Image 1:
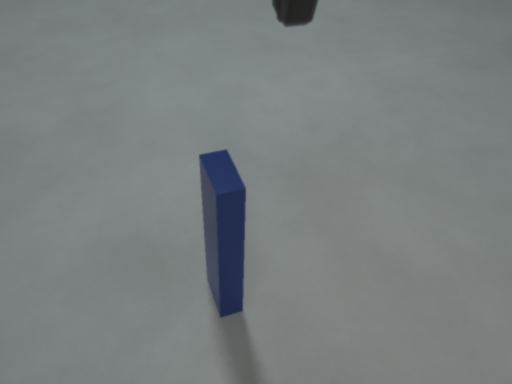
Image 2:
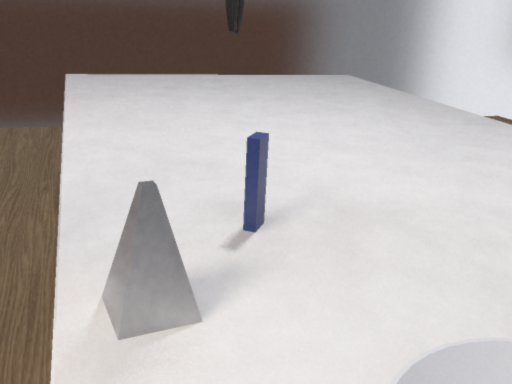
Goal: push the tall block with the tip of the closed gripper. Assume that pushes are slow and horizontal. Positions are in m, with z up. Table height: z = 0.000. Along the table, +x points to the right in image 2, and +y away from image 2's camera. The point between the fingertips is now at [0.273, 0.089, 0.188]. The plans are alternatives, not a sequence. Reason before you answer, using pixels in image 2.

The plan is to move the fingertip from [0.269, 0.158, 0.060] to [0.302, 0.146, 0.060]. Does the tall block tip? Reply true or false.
Center of mass: [255, 182]
Path: [228, 165] to [262, 170]
The push is 0.060 m up, and the edge of the base is 0.006 m past the center of mass.
Tipping takes table friction over about 0.1, and most tables have more.
Answer: true

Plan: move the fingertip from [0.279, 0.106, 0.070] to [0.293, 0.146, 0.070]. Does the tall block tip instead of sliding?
Center of mass: [255, 182]
Path: [238, 171] to [253, 159]
The push is 0.070 m up, and the edge of the base is 0.014 m past the center of mass.
Tipping takes table friction over about 0.2, and most tables have more.
Answer: Yes.
